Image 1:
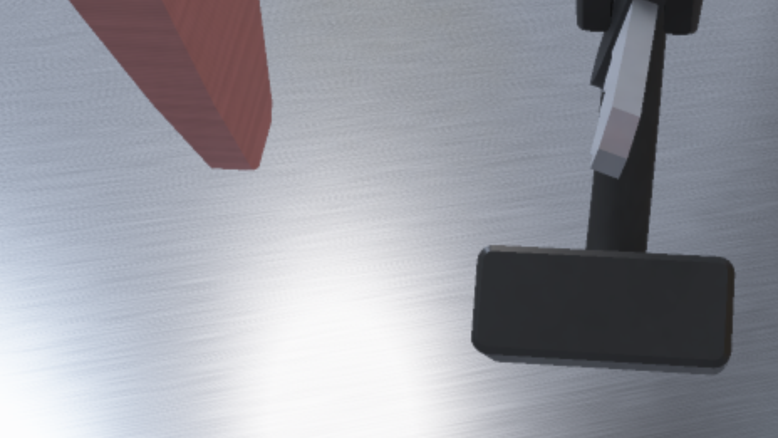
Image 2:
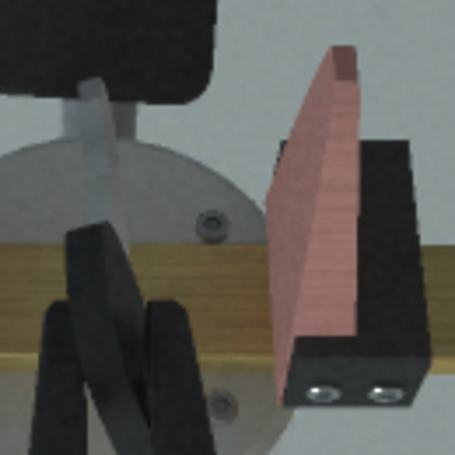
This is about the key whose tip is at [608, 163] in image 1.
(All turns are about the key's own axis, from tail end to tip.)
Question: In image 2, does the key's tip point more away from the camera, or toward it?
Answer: away

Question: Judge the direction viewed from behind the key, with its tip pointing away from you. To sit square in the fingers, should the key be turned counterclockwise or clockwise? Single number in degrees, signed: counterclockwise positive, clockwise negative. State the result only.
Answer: -18

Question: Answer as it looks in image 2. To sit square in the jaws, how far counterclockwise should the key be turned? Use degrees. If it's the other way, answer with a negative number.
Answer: -18
